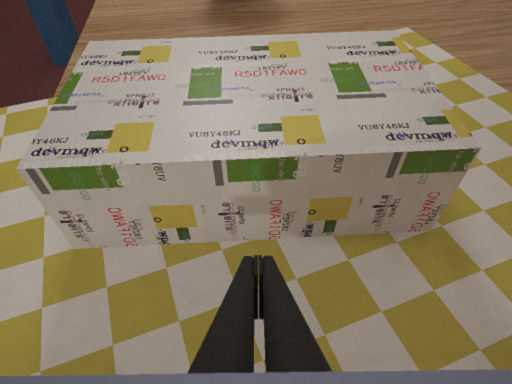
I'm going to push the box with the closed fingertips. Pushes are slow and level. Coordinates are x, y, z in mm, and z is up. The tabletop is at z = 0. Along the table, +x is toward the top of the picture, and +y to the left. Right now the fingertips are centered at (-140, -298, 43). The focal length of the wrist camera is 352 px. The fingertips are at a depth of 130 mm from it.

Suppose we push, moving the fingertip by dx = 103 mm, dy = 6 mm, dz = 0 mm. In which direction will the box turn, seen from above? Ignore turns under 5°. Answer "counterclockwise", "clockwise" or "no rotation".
no rotation
